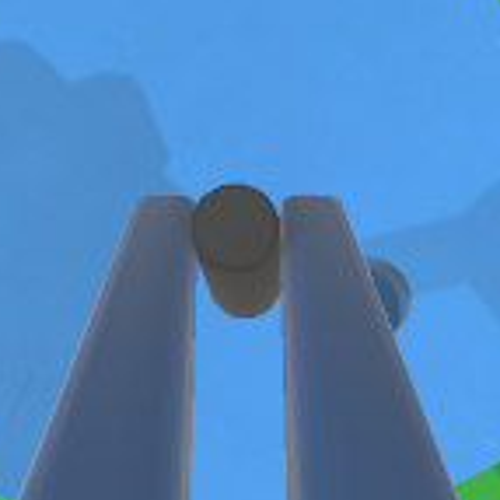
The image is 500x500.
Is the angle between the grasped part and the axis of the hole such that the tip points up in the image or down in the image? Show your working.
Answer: Tip at (245, 283)
30 mm back along its center line: (235, 232)
If it were straight, that would be at (246, 241)
The difference has a component of 9.0 px up in the image
At about 9.9 px/mm, that's 9.0 / 9.9 = 0.9 mm
Its top leans asin(0.9 / 30) = 2° that way, so its tip points down in the image
Answer: down
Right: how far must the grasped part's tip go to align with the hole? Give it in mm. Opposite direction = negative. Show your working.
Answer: Tip at (245, 283), hole at (368, 299)
Gap along the axis ≈ 15.1 mm
Pushed straight in, it lands at (244, 298)
Its miss has a component of 124.1 px left
Scale that way ≈ 7.6 px/mm
Offset = 124.1 / 7.6 = 16.3 mm
Answer: 16.3
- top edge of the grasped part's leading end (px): (245, 251)
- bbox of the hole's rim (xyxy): [326, 257, 410, 341]
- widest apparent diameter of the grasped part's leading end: 65 px
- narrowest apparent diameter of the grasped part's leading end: 64 px
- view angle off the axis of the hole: 9°
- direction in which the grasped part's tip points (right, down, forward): [0.04, 0.22, 0.98]
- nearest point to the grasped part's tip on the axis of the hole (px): (380, 283)
